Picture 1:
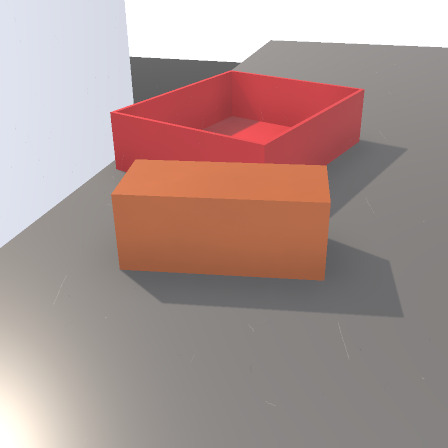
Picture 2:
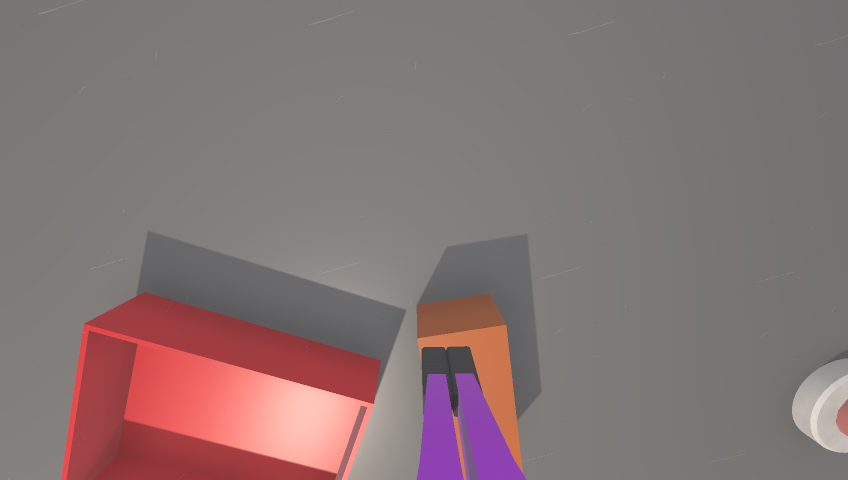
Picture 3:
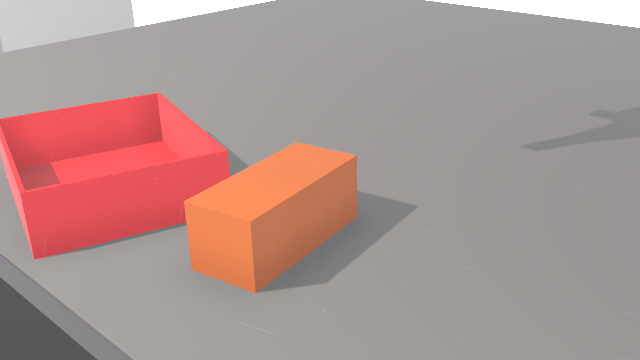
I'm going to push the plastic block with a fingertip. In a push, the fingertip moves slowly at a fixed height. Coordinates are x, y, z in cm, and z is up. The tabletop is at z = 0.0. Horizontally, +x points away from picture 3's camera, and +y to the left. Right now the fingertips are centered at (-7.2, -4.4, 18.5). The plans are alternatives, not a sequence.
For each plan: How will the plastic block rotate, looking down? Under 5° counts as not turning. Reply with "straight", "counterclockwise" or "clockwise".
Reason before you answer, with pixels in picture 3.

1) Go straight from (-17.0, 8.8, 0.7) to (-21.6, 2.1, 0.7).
Center of mass: (278, 209)
Path: (199, 225) to (274, 250)
Looking along the push, its line passes 2.4 cm right of the center of mass.
Pushing on the right turns it counterclockwise.
Answer: counterclockwise

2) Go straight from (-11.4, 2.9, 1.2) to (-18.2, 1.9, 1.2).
Center of mass: (278, 209)
Path: (271, 191) to (278, 225)
The line of the push goes through the center of mass.
The fingertip meets that side 48° from head-on, so it slides along it, and the force ends up left of the center of mass.
That turns it clockwise.
Answer: clockwise

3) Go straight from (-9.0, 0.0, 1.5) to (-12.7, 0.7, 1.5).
Center of mass: (278, 209)
Path: (302, 177) to (294, 193)
The line of the push goes through the center of mass.
That leaves almost no lever to turn it.
Answer: straight

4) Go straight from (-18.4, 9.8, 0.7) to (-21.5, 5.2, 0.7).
Center of mass: (278, 209)
Path: (185, 233) to (235, 250)
Looking along the push, its line passes 4.1 cm right of the center of mass.
Pushing on the right turns it counterclockwise.
Answer: counterclockwise

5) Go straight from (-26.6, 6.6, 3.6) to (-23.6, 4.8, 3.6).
Center of mass: (278, 209)
Path: (205, 251) to (234, 231)
Looking along the push, its line passes 0.1 cm left of the center of mass.
That leaves almost no lever to turn it.
Answer: straight

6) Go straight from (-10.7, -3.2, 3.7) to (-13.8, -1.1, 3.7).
Center of mass: (278, 209)
Path: (336, 162) to (313, 176)
Looking along the push, its line passes 0.4 cm right of the center of mass.
That leaves almost no lever to turn it.
Answer: straight
